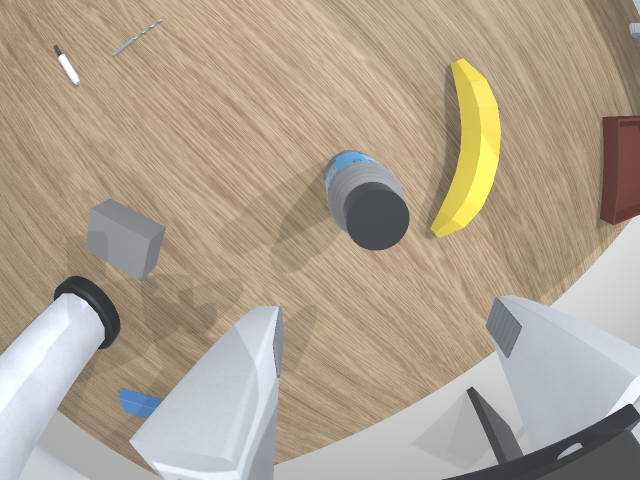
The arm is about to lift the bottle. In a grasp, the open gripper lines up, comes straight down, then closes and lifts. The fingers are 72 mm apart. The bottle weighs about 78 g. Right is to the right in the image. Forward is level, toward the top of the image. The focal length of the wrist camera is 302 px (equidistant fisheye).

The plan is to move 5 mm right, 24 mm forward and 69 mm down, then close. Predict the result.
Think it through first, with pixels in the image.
Open fingertips: (303, 193) and (442, 195)
Their height above the table: 77 mm
Way in: clear.
The fingers overlap it by 24 mm from their tips.
Width at the pads: 33 mm
Once gripped, the pads press on it about 25° from head-on.
Weight: about 78 g
Center of mass: (360, 190), 6 mm horizontally from the middle of where it's gripped
The pads can hold that.
Answer: It's held firmly, and lifts cleanly.
